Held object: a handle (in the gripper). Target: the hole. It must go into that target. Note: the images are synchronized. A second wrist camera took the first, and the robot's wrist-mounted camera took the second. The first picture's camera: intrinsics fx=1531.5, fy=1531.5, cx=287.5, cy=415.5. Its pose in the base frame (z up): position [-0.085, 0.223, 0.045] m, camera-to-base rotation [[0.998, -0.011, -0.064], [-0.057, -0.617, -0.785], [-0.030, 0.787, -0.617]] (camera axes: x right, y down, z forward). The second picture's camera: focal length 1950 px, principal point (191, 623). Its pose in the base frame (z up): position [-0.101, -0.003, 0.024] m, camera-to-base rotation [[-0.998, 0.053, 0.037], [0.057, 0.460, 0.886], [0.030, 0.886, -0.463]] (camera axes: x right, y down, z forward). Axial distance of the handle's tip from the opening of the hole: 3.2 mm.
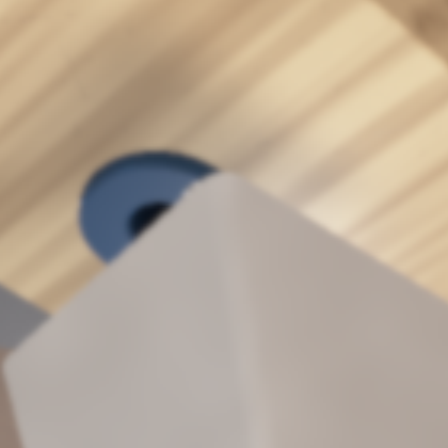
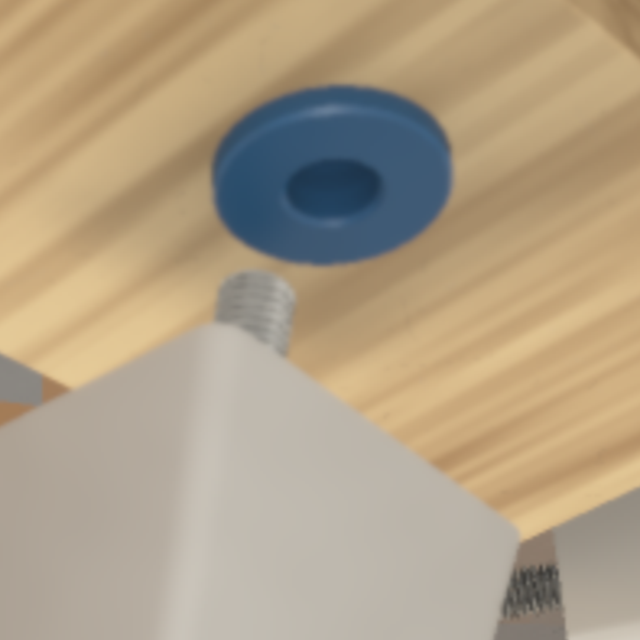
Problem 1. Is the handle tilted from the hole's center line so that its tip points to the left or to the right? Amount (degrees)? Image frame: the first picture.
Left, 10°
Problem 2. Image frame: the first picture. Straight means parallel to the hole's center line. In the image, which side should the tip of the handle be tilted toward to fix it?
Right
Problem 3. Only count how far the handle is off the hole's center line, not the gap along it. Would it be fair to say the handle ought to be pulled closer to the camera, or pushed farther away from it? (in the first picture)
pushed
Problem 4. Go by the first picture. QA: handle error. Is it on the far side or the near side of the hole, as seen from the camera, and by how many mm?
Near side, 8.0 mm
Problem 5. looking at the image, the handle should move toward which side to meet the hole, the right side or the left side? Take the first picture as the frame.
the left side
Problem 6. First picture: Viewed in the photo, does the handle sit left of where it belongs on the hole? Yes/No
No
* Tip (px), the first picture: (209, 199)
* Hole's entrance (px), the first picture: (162, 228)
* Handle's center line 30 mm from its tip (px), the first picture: (248, 436)
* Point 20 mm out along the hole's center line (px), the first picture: (145, 375)
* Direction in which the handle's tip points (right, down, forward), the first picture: [-0.15, -0.78, 0.61]
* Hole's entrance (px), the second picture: (333, 193)
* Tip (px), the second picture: (257, 292)
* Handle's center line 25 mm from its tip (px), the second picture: (211, 577)
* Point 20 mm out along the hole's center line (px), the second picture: (351, 422)
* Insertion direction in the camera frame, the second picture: [-0.03, -0.89, 0.46]
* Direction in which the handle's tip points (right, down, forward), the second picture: [0.15, -0.87, 0.46]
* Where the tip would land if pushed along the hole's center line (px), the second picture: (255, 259)
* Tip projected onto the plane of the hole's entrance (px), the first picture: (211, 177)
